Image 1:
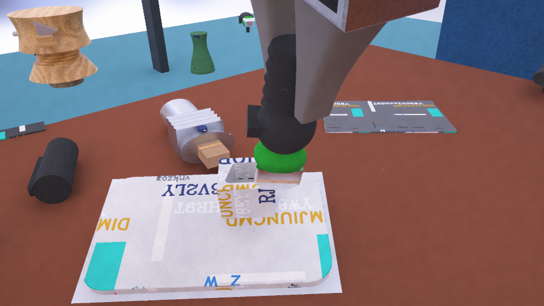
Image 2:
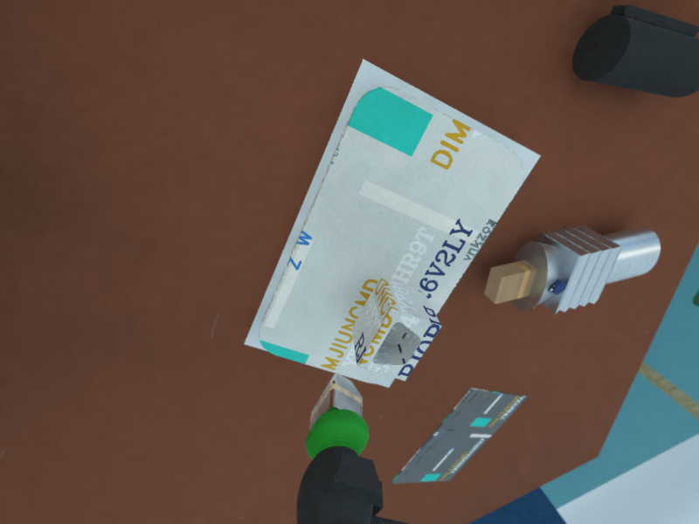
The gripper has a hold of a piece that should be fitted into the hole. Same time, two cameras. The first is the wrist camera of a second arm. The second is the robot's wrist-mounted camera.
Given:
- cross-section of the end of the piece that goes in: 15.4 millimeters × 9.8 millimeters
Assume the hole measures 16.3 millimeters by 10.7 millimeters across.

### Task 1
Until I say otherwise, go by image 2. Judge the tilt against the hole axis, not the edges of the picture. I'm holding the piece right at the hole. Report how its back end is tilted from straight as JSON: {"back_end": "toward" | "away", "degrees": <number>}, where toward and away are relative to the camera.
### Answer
{"back_end": "away", "degrees": 5}

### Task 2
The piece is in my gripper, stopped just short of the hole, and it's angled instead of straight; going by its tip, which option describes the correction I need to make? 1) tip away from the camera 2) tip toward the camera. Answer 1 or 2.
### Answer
1

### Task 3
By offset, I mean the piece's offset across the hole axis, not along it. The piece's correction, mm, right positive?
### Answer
19 mm

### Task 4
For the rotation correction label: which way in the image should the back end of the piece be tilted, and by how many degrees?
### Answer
Right, 5°

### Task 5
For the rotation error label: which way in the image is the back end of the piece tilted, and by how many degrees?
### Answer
Left, 5°

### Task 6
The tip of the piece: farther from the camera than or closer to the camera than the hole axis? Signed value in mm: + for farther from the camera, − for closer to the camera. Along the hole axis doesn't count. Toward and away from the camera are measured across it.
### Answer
0

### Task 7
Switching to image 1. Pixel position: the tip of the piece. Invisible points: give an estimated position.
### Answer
[274, 183]

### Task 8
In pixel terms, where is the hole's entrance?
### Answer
[246, 172]

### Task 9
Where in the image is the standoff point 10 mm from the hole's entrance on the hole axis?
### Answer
[244, 154]

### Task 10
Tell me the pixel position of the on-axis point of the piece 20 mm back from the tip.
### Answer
[282, 143]

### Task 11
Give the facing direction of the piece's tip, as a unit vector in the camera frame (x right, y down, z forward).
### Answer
[-0.12, 0.68, 0.72]

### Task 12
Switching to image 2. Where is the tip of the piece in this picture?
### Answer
[338, 386]

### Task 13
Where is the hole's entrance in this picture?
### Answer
[398, 347]

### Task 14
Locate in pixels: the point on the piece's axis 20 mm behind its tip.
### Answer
[336, 459]

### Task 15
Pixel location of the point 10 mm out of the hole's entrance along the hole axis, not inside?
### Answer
[406, 371]

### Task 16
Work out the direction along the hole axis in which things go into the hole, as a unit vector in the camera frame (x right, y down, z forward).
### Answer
[-0.07, -0.43, 0.90]

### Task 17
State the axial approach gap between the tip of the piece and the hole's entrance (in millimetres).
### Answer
10

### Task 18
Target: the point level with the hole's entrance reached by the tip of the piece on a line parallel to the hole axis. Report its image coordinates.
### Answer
[337, 359]

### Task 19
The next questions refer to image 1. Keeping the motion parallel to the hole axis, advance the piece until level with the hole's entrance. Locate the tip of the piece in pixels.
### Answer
[274, 201]
